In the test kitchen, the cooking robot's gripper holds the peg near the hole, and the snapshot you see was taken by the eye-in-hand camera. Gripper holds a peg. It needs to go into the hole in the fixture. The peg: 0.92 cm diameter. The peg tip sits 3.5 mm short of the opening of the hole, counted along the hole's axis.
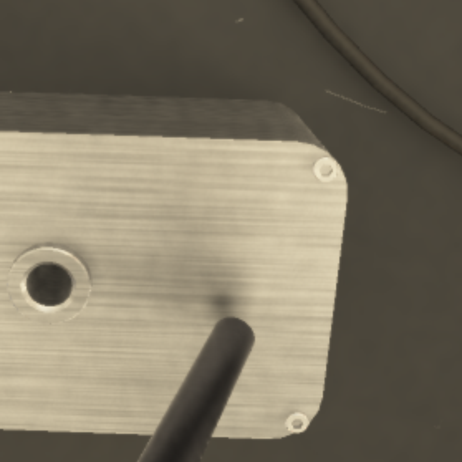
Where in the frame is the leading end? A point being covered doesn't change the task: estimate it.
(235, 333)
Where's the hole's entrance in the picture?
(48, 287)
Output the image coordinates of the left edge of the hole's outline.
(25, 286)
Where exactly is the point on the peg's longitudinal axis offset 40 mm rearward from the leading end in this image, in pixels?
(176, 446)
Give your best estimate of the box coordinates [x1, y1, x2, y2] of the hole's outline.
[25, 265, 71, 308]
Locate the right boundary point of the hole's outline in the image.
(72, 287)
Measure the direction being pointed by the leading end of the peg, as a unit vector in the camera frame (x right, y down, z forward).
[0.36, -0.35, 0.87]
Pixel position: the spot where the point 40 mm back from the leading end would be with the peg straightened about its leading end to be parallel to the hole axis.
(259, 446)
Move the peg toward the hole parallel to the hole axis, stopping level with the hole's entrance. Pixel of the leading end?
(233, 326)
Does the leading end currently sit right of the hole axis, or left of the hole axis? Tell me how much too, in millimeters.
right, 40.6 mm
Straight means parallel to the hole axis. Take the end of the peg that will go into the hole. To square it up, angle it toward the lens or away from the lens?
Away from the lens
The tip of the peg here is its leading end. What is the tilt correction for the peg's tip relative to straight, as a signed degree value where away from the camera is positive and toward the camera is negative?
+3°
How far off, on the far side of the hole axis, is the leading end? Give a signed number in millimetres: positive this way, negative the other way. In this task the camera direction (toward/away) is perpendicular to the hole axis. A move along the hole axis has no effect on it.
+8.6
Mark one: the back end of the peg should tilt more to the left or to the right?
right
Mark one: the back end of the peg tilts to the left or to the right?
left
